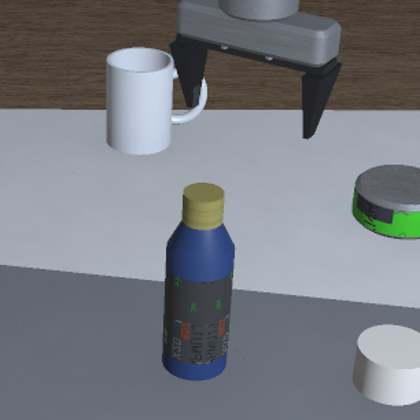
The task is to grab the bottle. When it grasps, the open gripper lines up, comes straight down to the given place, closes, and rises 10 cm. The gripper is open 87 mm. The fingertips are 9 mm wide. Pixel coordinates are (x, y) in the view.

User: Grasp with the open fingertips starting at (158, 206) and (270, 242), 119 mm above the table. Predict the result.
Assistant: It's held firmly, and lifts cleanly.
